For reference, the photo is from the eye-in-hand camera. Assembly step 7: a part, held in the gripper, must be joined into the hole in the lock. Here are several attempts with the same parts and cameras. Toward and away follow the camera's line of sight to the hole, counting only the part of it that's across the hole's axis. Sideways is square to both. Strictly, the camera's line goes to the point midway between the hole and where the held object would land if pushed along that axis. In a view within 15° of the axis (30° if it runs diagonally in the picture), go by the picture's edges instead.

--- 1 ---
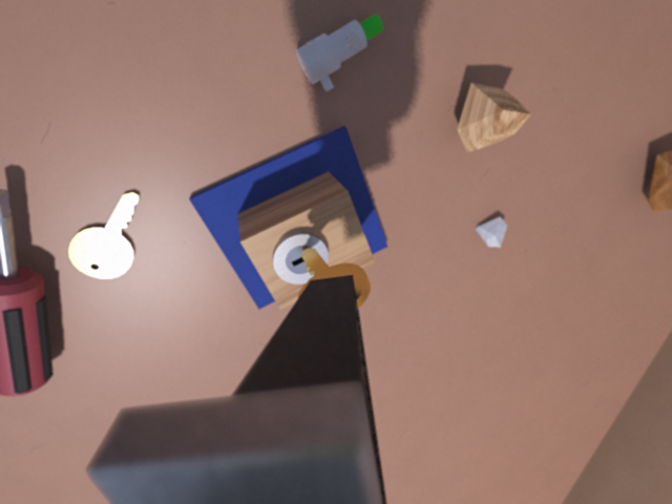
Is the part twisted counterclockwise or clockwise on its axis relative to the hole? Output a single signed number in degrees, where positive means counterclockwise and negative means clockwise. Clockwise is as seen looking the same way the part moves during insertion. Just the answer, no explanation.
2.5
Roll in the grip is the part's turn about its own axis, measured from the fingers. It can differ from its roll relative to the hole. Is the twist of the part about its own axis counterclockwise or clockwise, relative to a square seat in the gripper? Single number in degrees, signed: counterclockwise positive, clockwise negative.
14.2
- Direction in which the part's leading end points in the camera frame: [-0.35, -0.40, 0.84]
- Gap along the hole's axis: 1.5 mm

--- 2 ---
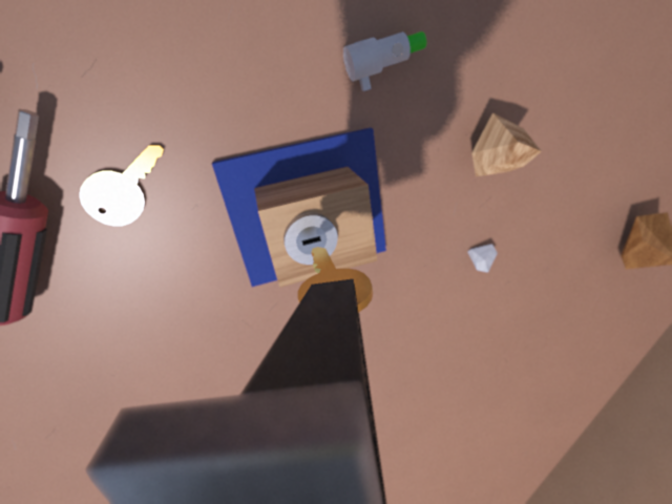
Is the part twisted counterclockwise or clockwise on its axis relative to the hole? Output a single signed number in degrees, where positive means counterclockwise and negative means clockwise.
0.0
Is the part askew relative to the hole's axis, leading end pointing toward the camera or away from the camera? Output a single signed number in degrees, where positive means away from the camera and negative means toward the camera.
0.0
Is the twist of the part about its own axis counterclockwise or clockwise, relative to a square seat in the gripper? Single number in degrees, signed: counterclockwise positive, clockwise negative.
0.0
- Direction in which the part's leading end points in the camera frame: [-0.24, -0.44, 0.86]
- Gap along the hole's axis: 9.0 mm

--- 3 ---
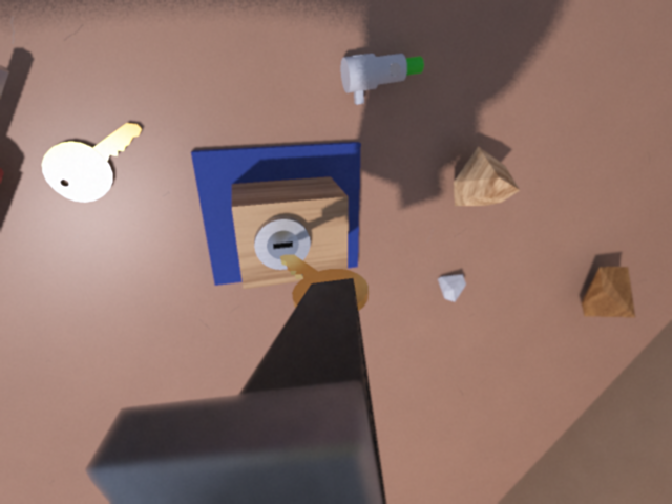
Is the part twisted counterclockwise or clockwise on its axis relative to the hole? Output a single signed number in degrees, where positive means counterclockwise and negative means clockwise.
7.0
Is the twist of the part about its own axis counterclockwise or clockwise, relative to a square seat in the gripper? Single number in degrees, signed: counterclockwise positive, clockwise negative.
-1.6
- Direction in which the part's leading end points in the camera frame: [-0.59, -0.35, 0.73]
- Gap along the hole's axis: 9.1 mm
